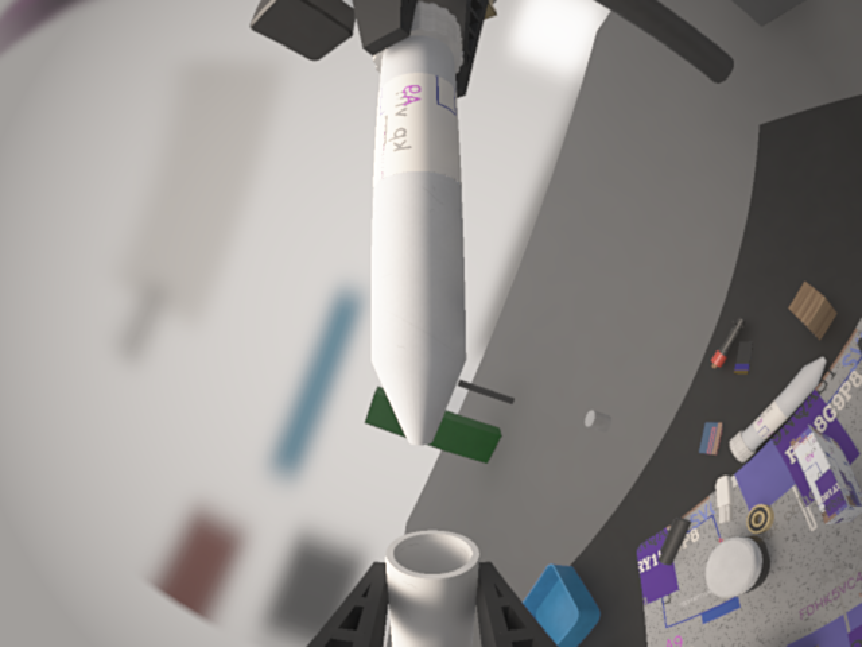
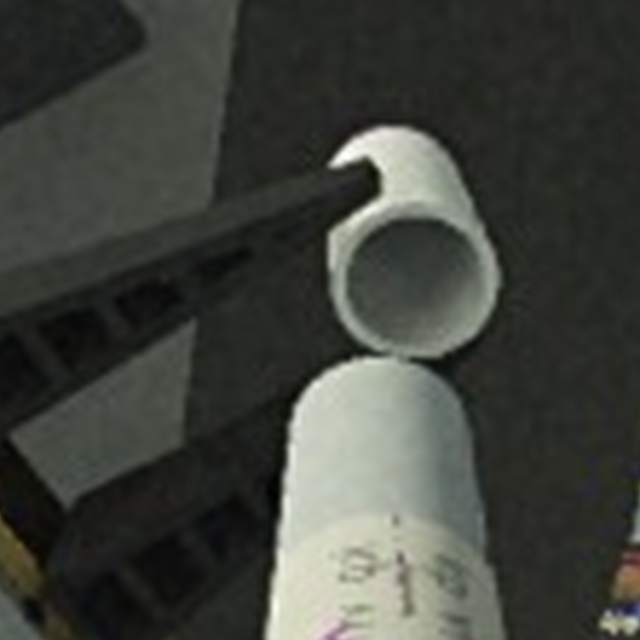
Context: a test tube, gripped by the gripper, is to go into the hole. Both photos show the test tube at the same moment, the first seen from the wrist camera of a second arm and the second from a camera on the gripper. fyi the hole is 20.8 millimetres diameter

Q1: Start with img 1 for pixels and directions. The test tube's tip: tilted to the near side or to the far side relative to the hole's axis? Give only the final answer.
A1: far side
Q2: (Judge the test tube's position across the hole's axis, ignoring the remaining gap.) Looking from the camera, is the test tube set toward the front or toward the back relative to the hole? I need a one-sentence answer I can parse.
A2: It is set toward the front.
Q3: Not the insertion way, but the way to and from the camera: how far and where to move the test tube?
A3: 7 mm farther from the camera
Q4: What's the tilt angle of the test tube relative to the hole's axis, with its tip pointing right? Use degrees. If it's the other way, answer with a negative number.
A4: 1
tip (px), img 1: [420, 441]
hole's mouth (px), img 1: [432, 552]
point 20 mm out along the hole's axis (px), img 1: [432, 487]
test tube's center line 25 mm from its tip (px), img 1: [418, 328]
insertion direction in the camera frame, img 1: [0.00, 1.00, -0.08]
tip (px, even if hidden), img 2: [378, 377]
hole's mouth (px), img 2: [415, 282]
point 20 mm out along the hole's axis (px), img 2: [426, 327]
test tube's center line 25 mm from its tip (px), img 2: [380, 462]
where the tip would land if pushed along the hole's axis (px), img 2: [366, 293]
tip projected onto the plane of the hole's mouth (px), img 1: [421, 566]
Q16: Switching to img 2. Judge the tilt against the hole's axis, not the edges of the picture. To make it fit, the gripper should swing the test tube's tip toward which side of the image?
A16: Left
